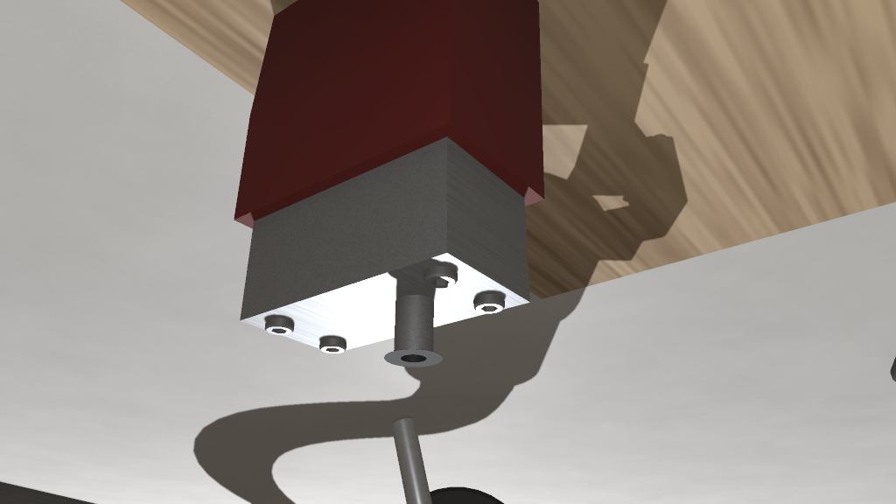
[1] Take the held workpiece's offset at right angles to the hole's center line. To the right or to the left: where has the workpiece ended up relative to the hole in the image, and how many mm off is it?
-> To the left, 1.7 mm
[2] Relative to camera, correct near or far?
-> Far
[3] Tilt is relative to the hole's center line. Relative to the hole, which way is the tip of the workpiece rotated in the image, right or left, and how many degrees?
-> Left, 12.9 degrees
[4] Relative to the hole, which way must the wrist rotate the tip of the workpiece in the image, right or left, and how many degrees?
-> Right, 12.9 degrees
